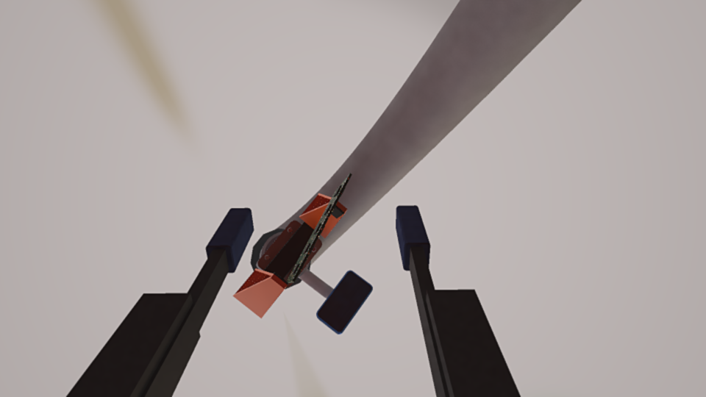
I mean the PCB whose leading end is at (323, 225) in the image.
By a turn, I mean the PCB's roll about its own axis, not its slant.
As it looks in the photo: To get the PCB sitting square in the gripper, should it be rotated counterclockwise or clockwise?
clockwise
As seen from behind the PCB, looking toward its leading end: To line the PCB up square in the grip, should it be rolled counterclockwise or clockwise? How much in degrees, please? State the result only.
counterclockwise, 10.6 deg
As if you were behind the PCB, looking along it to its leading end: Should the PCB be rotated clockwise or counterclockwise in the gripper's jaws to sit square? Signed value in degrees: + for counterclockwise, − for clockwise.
10.6
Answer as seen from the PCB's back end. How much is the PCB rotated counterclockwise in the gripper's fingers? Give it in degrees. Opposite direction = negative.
-10.6
